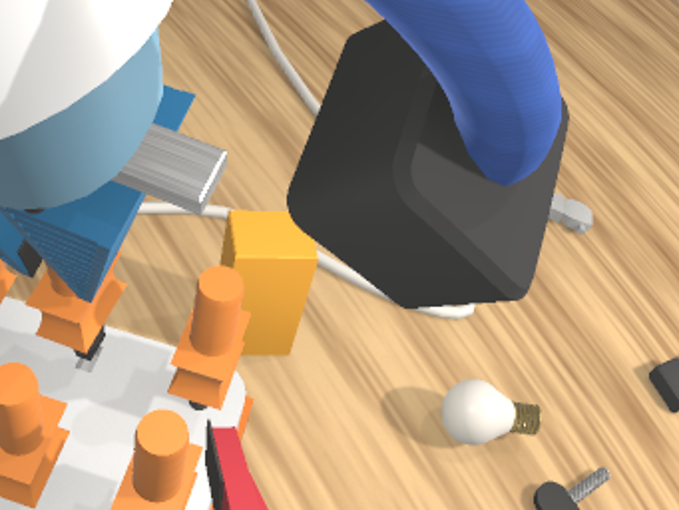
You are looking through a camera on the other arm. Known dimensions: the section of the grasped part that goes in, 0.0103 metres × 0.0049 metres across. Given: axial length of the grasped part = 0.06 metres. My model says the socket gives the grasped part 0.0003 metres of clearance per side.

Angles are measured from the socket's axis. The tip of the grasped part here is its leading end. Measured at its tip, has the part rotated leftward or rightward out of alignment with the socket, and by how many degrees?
Rightward, 7°
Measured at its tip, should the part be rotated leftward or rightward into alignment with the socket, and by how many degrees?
Leftward, 7°
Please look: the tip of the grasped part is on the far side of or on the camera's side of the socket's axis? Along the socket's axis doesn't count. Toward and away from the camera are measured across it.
Camera's side
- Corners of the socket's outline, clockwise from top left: [87, 341], [103, 346], [90, 372], [74, 367]
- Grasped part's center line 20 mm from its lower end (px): [81, 309]
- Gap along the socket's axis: 10.7 mm
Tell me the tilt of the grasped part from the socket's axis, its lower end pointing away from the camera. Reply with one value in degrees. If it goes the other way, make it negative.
3
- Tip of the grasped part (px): [91, 346]
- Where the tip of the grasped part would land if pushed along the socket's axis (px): [91, 366]
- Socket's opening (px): [88, 356]
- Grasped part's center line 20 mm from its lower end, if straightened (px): [90, 306]
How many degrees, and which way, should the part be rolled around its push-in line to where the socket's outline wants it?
7° counterclockwise.
